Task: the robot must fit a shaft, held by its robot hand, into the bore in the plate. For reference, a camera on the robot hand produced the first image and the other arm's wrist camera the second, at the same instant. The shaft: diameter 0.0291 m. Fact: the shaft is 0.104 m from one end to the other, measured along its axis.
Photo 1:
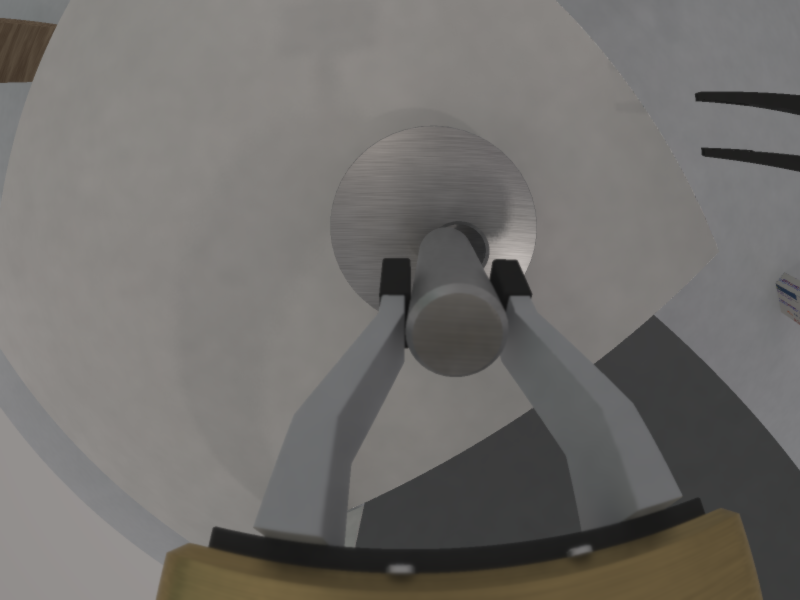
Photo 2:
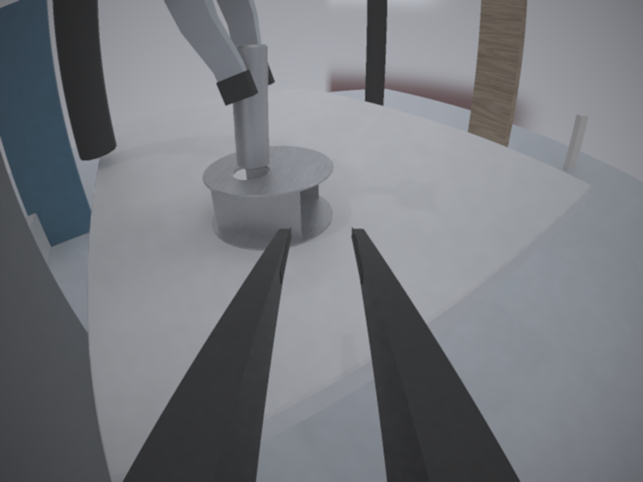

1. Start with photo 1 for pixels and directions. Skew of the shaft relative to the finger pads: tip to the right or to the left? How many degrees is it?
Right, 4°
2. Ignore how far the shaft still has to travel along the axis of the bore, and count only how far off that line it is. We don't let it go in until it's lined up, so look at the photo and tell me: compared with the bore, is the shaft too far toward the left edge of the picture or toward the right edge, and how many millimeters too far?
Toward the left edge, 7.3 mm
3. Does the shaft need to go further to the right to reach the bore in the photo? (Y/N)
Y
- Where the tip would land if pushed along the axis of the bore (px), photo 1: (445, 250)
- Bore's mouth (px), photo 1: (458, 251)
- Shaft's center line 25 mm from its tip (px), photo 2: (251, 137)
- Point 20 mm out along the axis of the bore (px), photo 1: (461, 262)
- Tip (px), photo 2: (253, 164)
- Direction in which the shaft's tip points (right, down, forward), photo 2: [-0.04, 0.81, 0.58]
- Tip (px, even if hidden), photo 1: (445, 252)
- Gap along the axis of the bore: 4.1 mm
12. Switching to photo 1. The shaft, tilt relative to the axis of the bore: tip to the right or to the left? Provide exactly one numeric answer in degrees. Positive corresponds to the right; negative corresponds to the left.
-1
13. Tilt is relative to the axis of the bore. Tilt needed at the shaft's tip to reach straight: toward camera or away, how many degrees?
Toward, 2°
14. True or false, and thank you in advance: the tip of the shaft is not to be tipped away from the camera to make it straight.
True
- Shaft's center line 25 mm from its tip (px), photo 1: (447, 264)
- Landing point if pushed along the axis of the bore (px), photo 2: (253, 168)
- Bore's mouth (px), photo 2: (250, 171)
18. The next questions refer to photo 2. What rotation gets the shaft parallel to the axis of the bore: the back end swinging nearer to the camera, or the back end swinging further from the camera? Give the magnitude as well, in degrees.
Further, 1°
